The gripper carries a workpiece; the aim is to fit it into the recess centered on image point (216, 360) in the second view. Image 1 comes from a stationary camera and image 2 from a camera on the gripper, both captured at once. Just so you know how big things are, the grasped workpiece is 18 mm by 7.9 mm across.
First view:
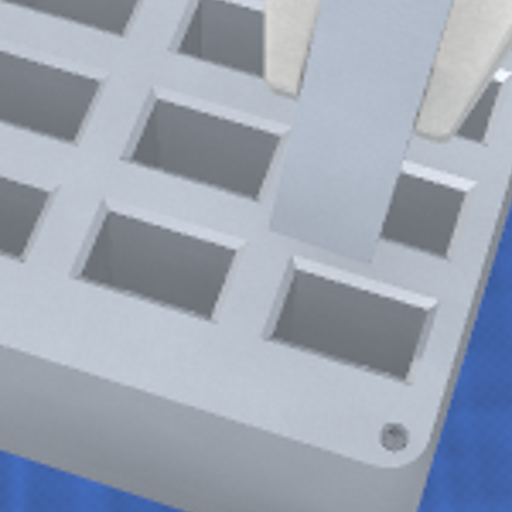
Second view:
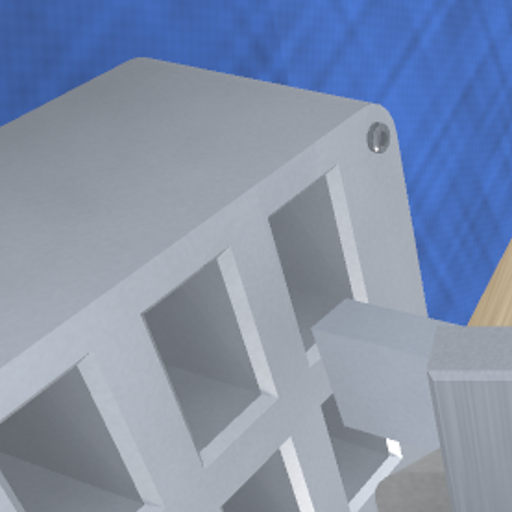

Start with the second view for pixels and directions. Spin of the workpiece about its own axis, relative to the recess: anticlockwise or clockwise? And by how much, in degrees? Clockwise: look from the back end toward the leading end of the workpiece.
0°

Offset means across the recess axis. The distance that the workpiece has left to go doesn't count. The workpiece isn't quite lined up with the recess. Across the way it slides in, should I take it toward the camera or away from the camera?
toward

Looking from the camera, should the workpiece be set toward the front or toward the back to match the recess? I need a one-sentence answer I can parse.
It should be set toward the front.

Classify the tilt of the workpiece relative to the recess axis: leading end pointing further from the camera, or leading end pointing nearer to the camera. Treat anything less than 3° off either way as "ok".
Further

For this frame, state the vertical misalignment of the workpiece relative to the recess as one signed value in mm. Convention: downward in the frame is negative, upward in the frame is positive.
+4.8 mm

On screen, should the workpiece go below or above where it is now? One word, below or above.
below
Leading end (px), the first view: [325, 229]
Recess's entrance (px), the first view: [392, 199]
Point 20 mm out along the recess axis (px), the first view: [401, 140]
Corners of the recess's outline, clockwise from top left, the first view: [339, 148], [467, 187], [446, 252], [316, 212]
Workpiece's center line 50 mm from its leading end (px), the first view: [371, 62]
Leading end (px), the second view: [343, 363]
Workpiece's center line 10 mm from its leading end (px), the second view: [398, 377]
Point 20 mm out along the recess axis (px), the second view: [340, 398]
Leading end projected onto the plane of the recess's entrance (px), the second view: [295, 348]
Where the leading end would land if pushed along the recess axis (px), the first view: [322, 254]

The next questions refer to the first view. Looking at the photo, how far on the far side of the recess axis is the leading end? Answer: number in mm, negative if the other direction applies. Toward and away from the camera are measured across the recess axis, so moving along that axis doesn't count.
-12.5
